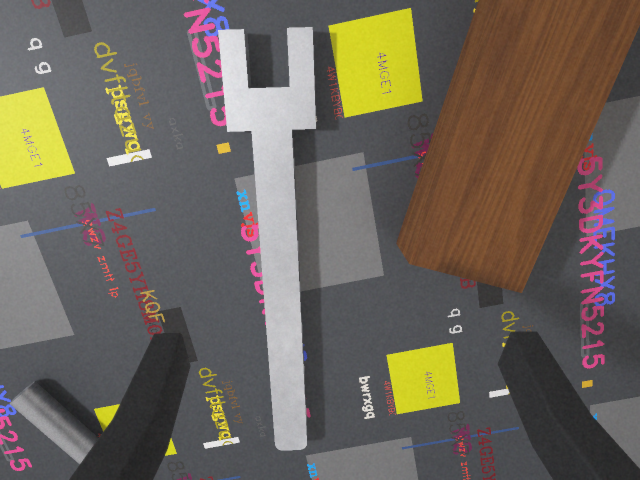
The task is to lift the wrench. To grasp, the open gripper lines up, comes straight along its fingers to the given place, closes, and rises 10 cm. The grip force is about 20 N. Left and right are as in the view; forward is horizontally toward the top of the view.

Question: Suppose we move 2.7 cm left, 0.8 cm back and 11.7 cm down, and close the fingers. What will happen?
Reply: It's held firmly, and lifts cleanly.

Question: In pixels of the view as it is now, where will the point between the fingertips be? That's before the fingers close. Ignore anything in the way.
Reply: (279, 247)

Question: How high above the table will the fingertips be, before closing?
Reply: 0.9 cm
